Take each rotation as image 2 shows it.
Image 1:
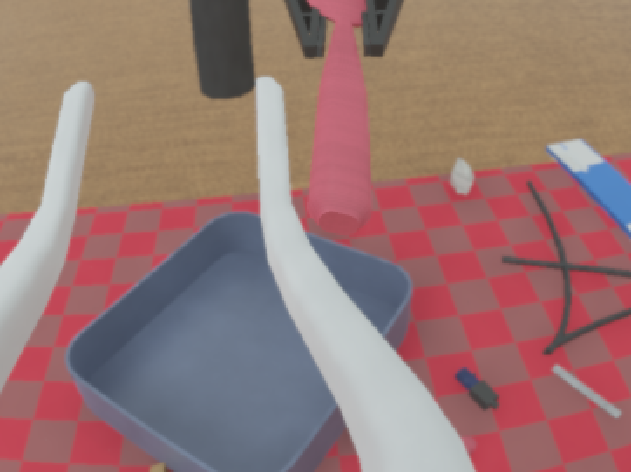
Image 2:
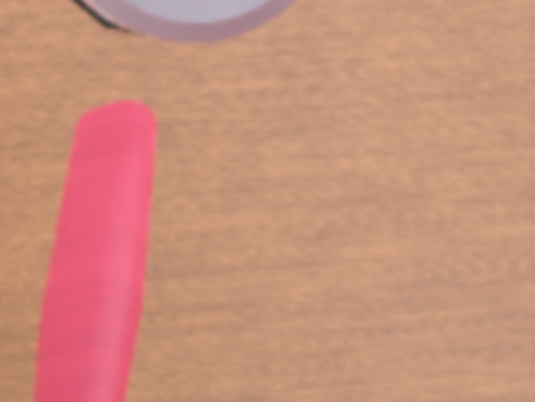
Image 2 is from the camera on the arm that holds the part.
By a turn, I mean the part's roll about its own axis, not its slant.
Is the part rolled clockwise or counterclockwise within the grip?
counterclockwise
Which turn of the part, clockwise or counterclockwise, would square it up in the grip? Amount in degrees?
clockwise, 17.0 degrees
